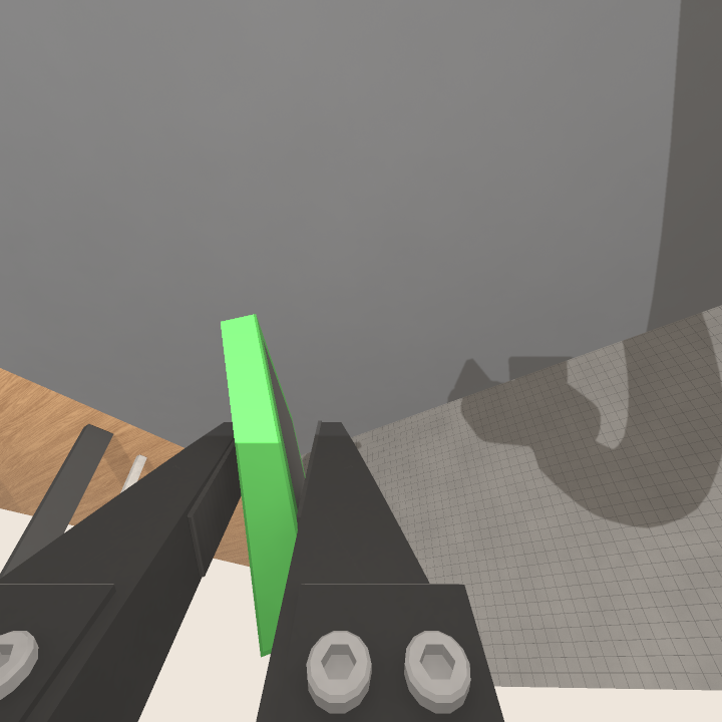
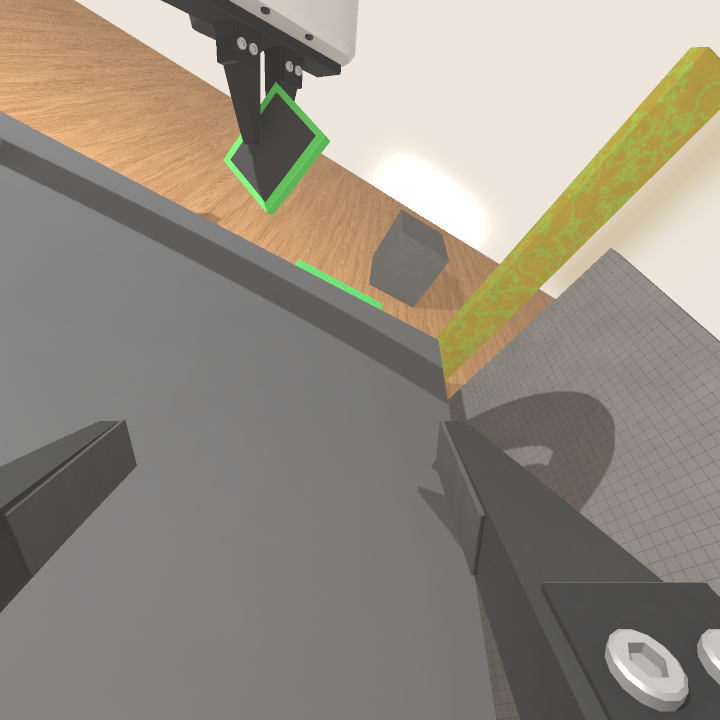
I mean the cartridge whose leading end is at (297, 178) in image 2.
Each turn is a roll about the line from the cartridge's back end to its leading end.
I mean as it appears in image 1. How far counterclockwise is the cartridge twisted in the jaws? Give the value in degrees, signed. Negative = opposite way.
17
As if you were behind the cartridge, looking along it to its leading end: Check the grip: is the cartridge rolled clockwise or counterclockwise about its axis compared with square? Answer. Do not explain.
Counterclockwise
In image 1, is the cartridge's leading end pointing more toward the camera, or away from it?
Away
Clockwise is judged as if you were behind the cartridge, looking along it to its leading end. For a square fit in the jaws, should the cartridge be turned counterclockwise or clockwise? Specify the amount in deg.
17 degrees clockwise
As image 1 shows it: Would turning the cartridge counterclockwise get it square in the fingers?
No
